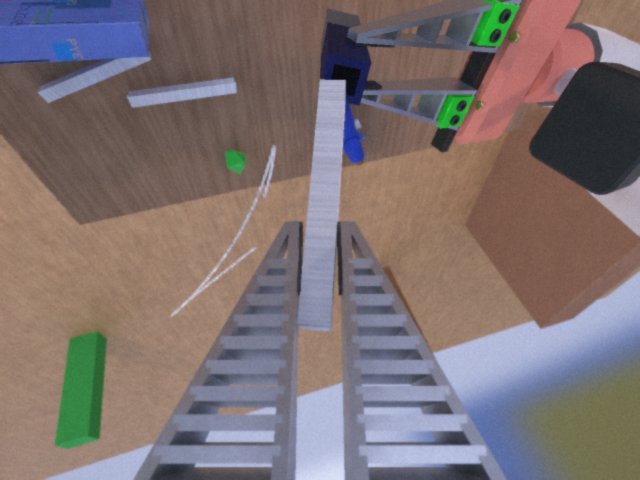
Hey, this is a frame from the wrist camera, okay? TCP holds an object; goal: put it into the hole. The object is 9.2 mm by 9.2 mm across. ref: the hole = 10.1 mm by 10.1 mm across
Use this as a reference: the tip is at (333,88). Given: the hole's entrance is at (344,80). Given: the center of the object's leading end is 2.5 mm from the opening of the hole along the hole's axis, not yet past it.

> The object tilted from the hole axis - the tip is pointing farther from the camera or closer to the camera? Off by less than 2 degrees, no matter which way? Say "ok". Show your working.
If it were straight, the object would be seen about 21° from end-on
It's seen about 46° from end-on
Its back end leans 46 - 21 = 25° farther from the camera, so its tip points closer to the camera
=> Closer
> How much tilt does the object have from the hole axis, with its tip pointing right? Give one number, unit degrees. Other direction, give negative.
6
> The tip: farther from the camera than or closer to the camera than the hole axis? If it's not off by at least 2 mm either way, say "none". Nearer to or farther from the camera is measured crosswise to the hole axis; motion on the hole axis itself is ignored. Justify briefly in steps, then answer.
Tip at (333,88), hole at (344,80)
Gap along the axis ≈ 2.5 mm
Pushed straight in, it lands at (333,85)
Its miss has a component of 3.6 px farther from the camera
Scale that way ≈ 2.74 px/mm
Offset = 3.6 / 2.74 = 1.3 mm
=> none
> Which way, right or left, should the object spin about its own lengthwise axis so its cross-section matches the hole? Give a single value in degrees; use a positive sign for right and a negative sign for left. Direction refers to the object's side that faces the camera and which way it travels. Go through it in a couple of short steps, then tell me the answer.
Across its tip, its midline runs from (322,88) to (344,88)
Matched to the hole, that would run from (322,86) to (343,90)
So it's rolled about 14° left
=> 14
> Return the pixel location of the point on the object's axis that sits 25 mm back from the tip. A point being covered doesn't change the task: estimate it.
(328,144)
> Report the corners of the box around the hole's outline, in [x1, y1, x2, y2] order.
[328, 63, 361, 96]
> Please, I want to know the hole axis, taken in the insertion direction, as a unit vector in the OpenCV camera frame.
[0.01, -0.69, 0.72]
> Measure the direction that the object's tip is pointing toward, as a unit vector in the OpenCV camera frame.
[0.07, -0.93, 0.35]
